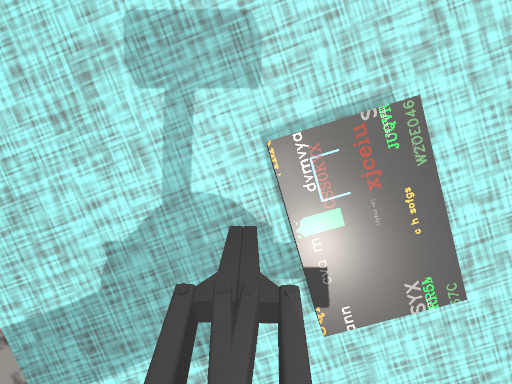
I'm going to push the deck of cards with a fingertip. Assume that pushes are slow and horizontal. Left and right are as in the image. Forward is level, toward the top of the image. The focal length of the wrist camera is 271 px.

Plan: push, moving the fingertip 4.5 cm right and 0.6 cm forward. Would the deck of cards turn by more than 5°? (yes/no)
no

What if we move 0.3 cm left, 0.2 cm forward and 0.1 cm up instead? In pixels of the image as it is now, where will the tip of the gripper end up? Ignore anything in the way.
(237, 233)
